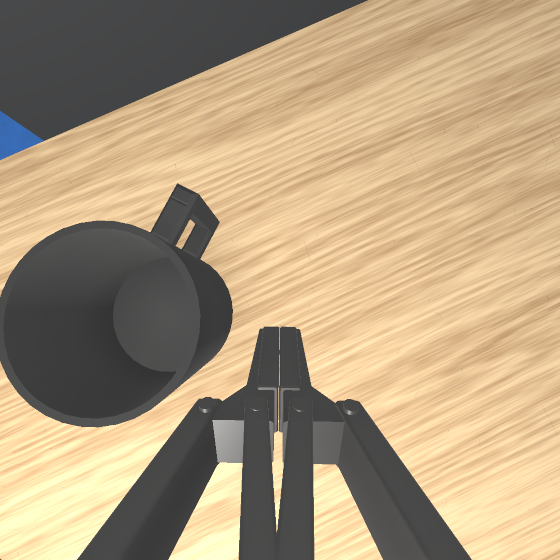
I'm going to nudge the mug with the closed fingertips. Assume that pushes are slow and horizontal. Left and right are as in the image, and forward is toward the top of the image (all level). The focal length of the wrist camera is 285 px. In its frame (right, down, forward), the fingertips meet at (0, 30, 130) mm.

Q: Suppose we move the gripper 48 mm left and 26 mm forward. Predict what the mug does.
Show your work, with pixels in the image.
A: The push goes from (279, 346) to (176, 289).
In the image, it goes mostly left.
The center of mass is at (154, 306). Projected to the push's height, it's at (118, 308).
The push's line passes above the center of mass.
Pushing left, above the center of mass, turns it counterclockwise.
Answer: It slides, and turns counterclockwise by about 5° (seen from above).

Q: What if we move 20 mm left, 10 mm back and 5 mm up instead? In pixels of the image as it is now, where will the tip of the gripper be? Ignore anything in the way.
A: (233, 372)
